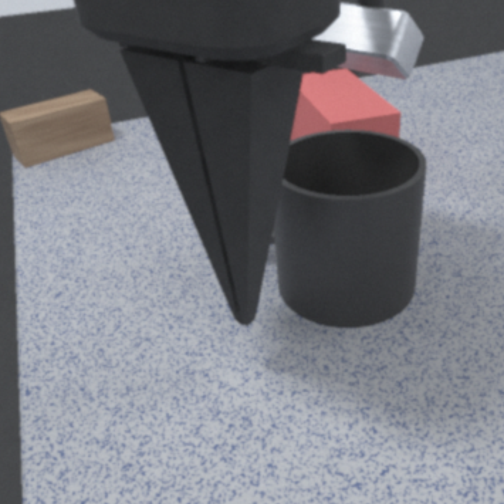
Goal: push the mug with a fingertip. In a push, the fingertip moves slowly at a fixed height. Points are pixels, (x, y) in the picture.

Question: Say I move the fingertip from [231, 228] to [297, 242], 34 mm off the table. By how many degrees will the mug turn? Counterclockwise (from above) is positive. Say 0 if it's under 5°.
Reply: 15
